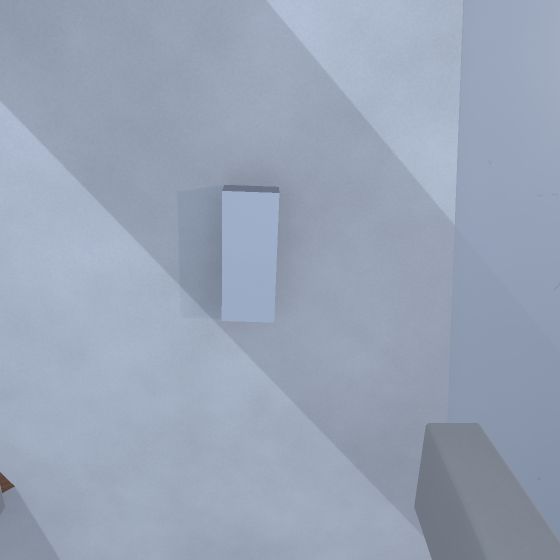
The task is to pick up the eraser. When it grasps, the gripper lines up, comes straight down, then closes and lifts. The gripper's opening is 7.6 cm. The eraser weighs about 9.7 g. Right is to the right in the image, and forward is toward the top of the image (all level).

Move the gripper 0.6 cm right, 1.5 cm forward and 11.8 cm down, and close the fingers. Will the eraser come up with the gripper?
Yes
